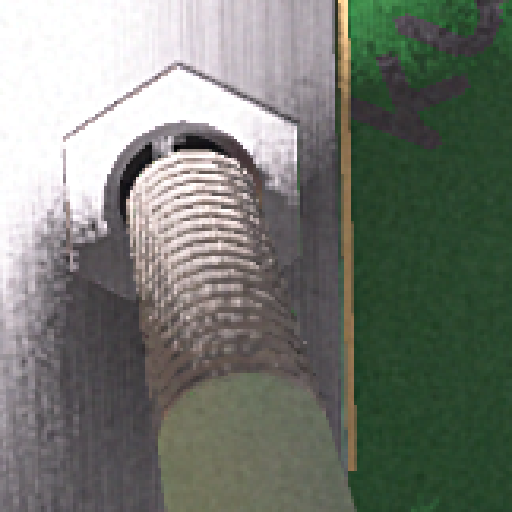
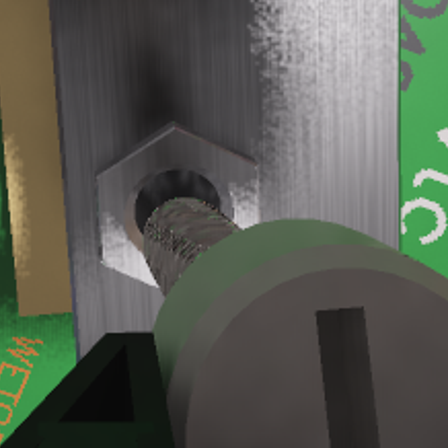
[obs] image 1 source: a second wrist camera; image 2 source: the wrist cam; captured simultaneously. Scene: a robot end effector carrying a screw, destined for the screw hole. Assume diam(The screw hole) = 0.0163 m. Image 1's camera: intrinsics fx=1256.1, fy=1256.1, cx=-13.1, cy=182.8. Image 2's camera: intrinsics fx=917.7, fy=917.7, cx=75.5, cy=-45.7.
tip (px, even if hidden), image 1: [190, 203]
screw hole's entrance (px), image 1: [183, 199]
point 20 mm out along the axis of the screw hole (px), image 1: [204, 234]
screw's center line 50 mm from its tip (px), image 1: [253, 490]
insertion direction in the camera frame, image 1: [0.03, -0.19, 0.98]
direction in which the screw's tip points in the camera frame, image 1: [0.03, -0.48, 0.88]
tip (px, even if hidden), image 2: [185, 241]
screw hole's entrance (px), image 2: [179, 215]
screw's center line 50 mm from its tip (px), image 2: [247, 315]
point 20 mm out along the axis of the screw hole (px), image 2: [197, 272]
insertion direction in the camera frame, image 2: [-0.03, -0.19, 0.98]
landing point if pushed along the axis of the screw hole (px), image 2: [179, 220]
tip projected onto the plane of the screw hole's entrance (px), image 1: [183, 191]
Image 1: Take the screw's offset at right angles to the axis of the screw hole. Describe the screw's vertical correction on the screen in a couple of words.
Move it down
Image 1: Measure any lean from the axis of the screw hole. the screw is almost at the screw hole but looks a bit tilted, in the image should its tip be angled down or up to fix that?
its tip should be angled down.
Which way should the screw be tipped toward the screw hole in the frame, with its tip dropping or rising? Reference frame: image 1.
dropping
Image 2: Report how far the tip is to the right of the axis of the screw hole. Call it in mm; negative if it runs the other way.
-0.3
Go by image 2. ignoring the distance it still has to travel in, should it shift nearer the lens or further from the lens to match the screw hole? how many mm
nearer the lens, 1.0 mm
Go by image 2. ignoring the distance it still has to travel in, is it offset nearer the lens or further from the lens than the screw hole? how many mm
further from the lens, 1.0 mm
